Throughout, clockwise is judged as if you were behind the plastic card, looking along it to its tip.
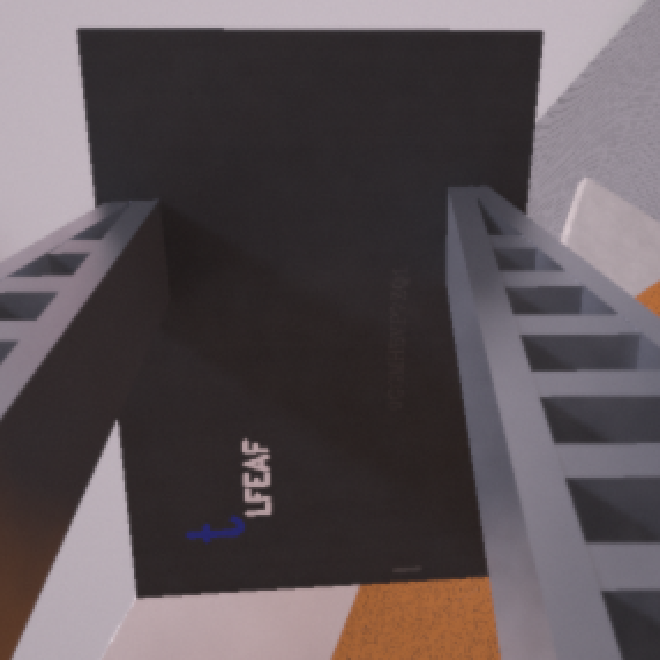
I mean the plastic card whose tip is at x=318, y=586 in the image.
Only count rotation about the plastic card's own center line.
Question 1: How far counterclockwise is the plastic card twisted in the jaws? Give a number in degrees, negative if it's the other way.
5
